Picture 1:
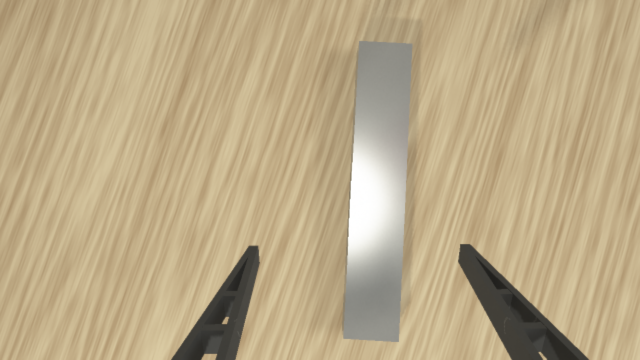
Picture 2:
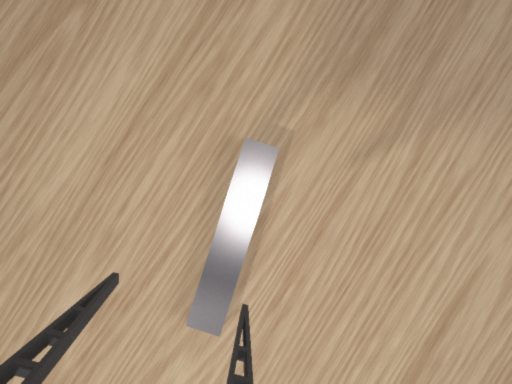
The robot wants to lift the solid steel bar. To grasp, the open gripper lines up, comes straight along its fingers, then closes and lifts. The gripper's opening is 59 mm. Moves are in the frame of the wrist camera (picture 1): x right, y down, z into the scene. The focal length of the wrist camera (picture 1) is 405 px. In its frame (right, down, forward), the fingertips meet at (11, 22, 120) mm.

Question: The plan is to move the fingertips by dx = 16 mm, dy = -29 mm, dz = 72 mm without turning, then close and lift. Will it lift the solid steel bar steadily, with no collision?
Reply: Yes.

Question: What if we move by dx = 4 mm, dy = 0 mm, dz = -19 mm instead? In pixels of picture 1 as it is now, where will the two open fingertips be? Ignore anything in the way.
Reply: (264, 267) and (501, 265)

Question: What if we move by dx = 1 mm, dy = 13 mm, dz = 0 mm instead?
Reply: (263, 297) and (463, 295)
